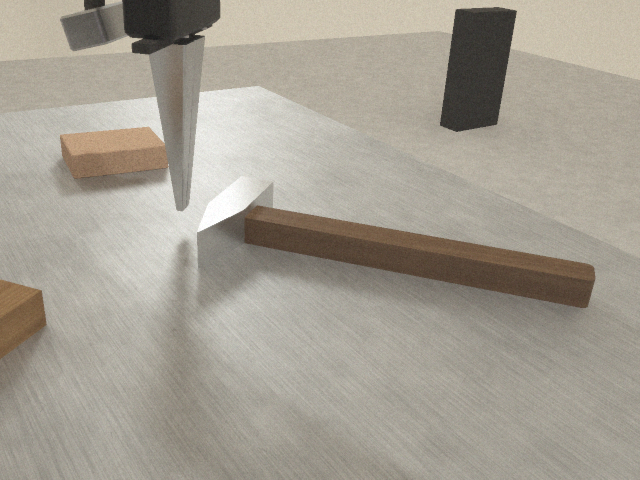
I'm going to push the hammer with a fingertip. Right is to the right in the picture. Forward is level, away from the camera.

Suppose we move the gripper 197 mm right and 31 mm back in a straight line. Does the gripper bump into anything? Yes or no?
Yes
